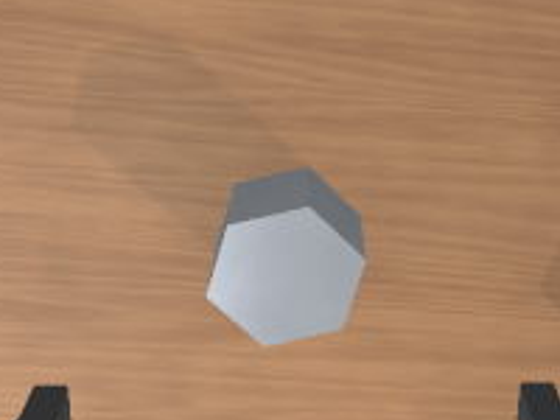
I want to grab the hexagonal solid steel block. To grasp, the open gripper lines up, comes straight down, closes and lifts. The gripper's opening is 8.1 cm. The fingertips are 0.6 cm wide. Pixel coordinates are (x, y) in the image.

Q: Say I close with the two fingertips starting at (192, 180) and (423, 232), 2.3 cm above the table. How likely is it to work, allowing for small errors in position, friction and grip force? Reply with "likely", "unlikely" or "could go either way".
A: unlikely
